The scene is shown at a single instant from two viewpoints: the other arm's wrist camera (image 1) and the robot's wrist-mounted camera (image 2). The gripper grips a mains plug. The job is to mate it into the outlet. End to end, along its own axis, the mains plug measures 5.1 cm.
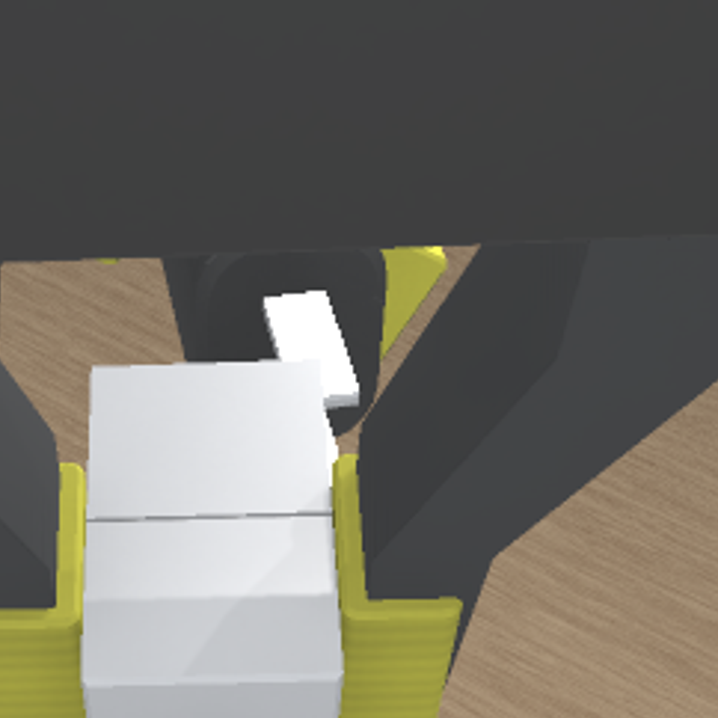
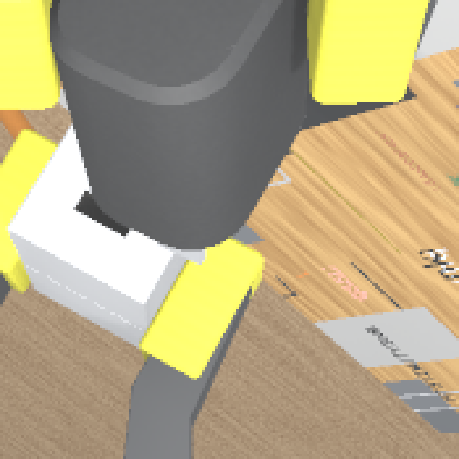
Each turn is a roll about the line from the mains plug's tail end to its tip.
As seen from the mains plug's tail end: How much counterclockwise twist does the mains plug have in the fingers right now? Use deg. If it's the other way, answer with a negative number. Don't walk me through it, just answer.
-29.8

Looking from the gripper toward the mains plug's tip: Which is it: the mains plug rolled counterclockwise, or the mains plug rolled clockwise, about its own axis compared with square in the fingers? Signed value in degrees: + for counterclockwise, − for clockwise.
-29.8

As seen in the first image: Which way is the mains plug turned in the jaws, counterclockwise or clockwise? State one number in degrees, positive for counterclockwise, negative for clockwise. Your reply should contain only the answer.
+29.8

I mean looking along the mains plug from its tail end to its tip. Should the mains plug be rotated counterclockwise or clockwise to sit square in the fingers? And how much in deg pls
Counterclockwise, 29.8°
